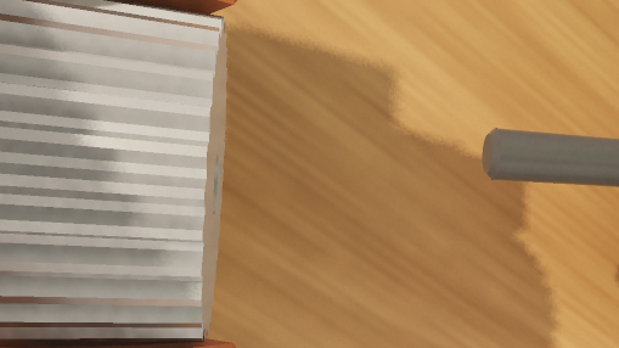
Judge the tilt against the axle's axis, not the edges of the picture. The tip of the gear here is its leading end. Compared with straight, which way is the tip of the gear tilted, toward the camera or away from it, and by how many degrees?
Away from the camera, 2°
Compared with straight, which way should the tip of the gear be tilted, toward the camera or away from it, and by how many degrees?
Toward the camera, 2°
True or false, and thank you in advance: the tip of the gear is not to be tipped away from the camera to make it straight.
True
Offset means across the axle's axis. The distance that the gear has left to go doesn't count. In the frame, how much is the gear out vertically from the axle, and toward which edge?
5 mm, toward the bottom edge
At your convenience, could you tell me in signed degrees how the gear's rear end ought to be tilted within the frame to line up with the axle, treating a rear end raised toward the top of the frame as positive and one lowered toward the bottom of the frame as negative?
-2°
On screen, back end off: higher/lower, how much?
Higher, 2°
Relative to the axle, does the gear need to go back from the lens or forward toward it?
Back from the lens, 2 mm.
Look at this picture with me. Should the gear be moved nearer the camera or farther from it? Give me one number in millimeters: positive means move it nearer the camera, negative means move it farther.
-2 mm
